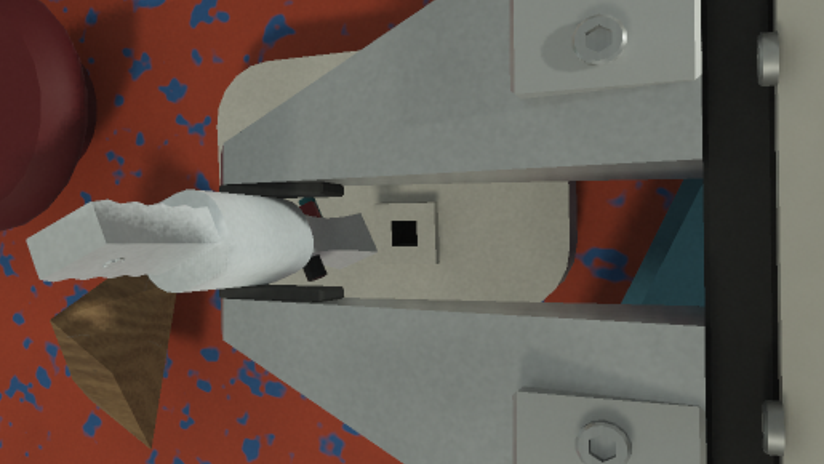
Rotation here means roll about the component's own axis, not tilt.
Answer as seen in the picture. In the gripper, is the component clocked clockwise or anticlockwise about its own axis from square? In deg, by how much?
24° anticlockwise

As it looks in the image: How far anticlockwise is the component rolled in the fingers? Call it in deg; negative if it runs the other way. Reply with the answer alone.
24

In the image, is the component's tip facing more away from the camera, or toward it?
Away

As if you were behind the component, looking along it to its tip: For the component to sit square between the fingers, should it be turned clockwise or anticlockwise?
Clockwise

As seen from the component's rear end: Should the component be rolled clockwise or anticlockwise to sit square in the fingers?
Clockwise
